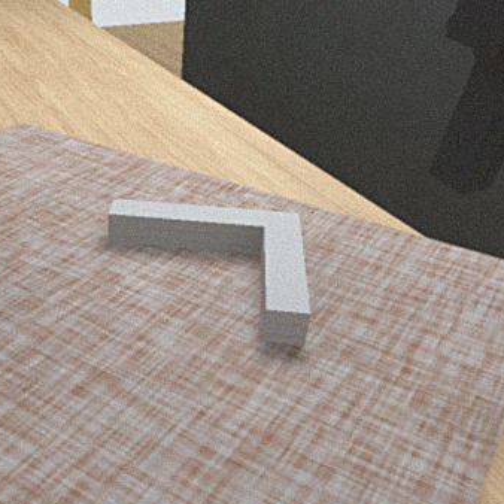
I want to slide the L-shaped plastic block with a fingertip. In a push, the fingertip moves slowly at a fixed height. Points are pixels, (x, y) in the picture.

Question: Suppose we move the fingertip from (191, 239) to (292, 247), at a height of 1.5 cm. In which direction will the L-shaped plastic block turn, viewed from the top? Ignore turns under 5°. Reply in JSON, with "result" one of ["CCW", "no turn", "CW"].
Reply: {"result": "no turn"}

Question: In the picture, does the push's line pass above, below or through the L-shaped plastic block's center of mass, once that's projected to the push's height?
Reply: Through it

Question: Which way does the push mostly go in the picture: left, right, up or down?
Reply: right
